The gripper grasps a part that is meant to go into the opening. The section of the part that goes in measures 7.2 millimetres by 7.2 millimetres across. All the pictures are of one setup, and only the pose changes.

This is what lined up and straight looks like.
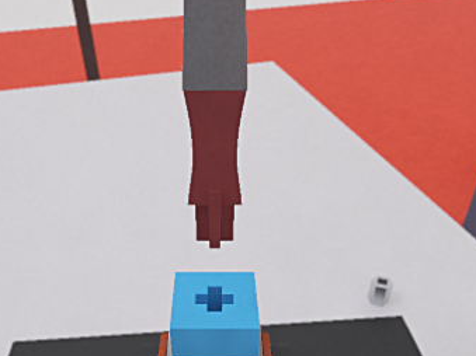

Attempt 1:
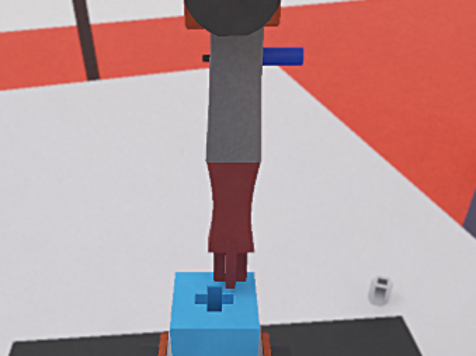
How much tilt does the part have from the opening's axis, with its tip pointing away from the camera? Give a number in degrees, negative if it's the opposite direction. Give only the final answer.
0
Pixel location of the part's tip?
(230, 278)

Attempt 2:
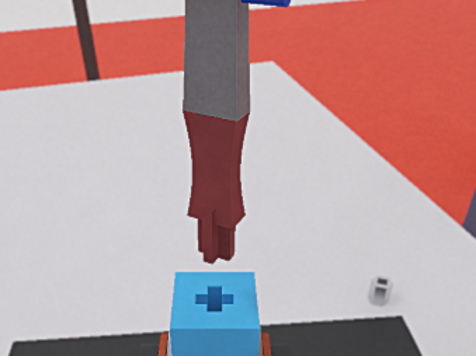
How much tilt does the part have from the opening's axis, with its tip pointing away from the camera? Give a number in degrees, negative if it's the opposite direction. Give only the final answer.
0
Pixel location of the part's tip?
(216, 254)

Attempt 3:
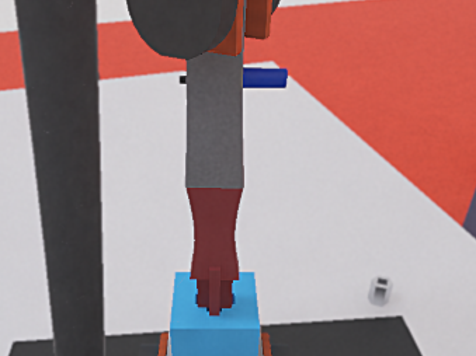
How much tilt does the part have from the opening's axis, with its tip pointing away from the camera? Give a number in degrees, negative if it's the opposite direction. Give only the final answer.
0
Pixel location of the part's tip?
(214, 304)

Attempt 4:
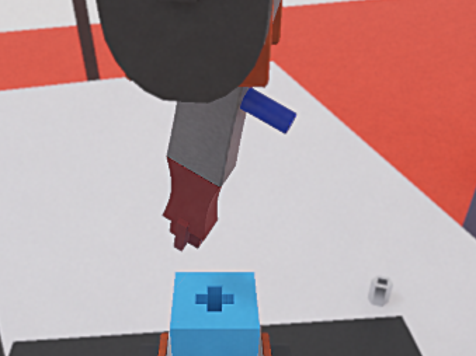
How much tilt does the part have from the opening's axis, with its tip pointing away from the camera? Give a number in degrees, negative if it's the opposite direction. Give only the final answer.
+31
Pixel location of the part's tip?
(186, 237)

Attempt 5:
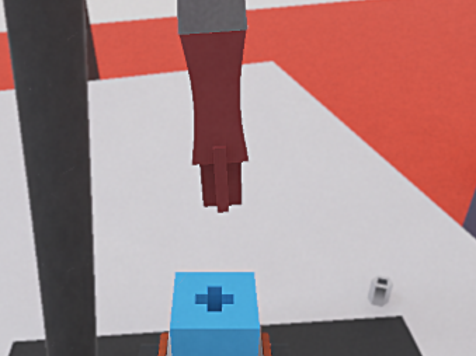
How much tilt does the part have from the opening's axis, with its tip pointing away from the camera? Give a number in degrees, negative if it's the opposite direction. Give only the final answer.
-3
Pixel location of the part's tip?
(222, 203)

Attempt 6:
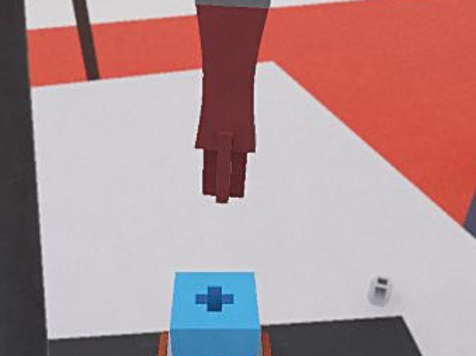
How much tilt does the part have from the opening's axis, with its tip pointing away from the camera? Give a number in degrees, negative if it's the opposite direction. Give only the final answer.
-1
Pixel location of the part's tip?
(223, 193)
